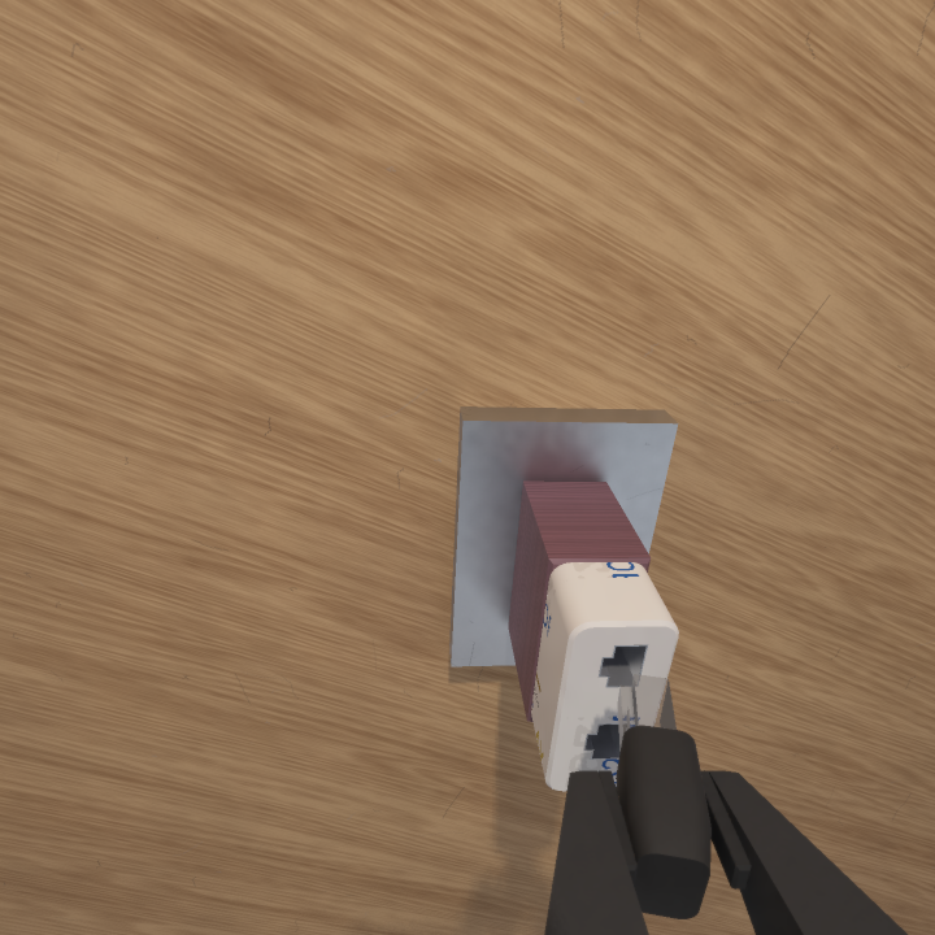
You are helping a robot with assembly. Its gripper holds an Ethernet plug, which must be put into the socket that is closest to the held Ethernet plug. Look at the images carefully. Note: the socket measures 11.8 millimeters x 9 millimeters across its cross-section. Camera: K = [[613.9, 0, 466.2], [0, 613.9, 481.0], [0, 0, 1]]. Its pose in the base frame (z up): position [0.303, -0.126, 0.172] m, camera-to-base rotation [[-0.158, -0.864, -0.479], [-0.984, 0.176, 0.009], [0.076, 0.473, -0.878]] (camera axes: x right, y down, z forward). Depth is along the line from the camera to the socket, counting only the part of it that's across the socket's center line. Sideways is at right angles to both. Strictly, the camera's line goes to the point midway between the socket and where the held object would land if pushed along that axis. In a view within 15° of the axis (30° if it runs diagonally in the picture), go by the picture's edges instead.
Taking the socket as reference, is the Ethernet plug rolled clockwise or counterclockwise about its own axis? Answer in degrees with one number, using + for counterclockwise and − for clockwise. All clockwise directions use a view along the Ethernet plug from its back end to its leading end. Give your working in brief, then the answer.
Across its leading end, its midline runs from (624, 694) to (669, 700)
Matched to the socket, that would run from (624, 693) to (669, 700)
So it's rolled about 2° counterclockwise
Answer: 2
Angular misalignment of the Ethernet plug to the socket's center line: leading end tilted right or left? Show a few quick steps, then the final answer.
Leading end at (646, 697)
30 mm back along its center line: (663, 840)
If it were straight, that would be at (710, 845)
The difference has a component of 41.8 px left
At about 6.41 px/mm, that's 41.8 / 6.41 = 6.5 mm
Its back end leans asin(6.5 / 30) = 13° that way, so its leading end points right
Answer: Right
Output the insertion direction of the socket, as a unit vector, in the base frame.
[0.00, 0.00, -1.00]
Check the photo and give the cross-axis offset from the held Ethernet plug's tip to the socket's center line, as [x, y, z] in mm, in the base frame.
[-3.9, 0.5, 0.0]
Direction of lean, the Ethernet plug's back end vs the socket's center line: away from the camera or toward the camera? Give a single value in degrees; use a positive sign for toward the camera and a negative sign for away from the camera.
7
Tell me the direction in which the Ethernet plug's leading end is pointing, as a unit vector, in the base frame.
[-0.06, -0.24, -0.97]
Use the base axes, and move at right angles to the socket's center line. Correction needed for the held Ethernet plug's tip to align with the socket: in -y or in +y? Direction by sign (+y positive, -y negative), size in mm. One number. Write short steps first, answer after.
Move right ≈ -1.4 mm, along [0.25, -0.97, 0.00]
Move away from the camera ≈ 3.7 mm, along [-0.97, -0.25, 0.00]
y: -1.4 × -0.97 + 3.7 × -0.25 = 0.4 mm
Answer: 0.4
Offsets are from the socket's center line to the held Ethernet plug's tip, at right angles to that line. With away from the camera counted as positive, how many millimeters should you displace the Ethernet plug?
3.7 mm
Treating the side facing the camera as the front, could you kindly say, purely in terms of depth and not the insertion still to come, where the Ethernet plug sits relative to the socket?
In front of it
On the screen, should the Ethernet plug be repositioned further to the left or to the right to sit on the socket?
It should be repositioned further to the left.
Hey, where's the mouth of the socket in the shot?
(626, 666)
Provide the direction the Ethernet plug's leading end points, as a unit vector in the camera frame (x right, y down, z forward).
[0.17, -0.44, 0.88]
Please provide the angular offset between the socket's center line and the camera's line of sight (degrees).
48
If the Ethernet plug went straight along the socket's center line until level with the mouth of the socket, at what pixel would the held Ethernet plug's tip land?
(628, 653)
